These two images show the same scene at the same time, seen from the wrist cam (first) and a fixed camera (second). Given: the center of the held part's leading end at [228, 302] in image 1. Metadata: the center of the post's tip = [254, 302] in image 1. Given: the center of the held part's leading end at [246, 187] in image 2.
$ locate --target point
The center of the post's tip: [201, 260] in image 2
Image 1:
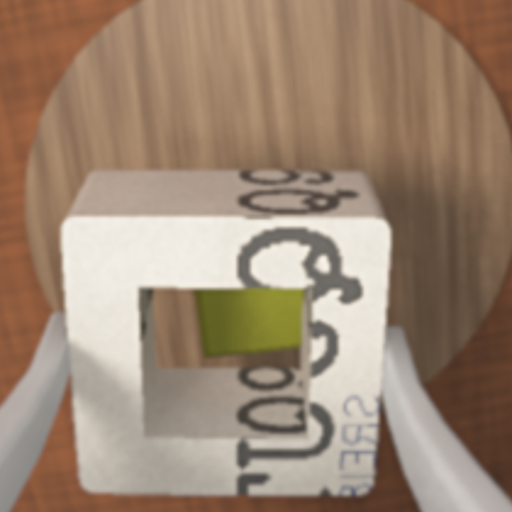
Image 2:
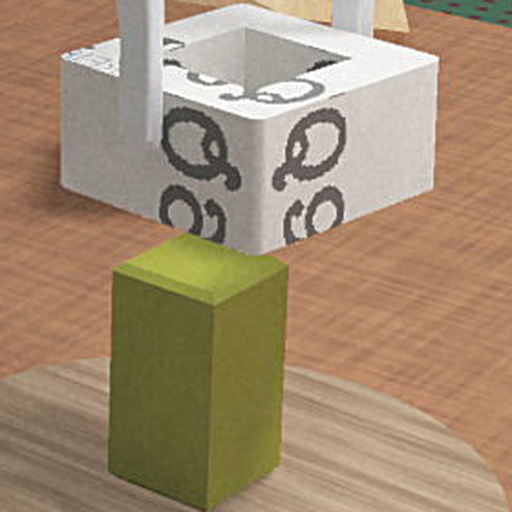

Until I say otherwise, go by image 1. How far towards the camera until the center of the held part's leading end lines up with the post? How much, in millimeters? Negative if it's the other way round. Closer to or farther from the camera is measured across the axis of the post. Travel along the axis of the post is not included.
-5.1
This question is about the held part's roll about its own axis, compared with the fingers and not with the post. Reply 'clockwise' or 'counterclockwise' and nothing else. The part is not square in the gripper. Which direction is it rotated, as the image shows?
counterclockwise
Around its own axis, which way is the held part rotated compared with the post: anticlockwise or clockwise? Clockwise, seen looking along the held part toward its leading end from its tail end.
Clockwise
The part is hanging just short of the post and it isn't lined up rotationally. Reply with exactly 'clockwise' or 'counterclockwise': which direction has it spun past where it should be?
clockwise
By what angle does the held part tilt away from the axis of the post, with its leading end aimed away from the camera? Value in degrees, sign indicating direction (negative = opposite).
-2
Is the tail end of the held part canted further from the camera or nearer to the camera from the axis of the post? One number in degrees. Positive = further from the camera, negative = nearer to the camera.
2
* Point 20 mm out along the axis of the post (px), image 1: [257, 353]
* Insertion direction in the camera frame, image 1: [-0.03, -0.32, 0.95]
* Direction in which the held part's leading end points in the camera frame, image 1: [-0.01, -0.36, 0.93]
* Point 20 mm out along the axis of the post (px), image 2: [205, 139]
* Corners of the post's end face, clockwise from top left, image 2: [124, 262], [190, 229], [277, 258], [212, 292]
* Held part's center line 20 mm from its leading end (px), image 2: [249, 61]
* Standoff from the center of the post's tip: 12.5 mm
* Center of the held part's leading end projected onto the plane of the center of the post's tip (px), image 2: [243, 262]
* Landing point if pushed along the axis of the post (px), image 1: [228, 273]
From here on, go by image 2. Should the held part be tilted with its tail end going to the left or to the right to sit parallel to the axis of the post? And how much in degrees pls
Right, 1°
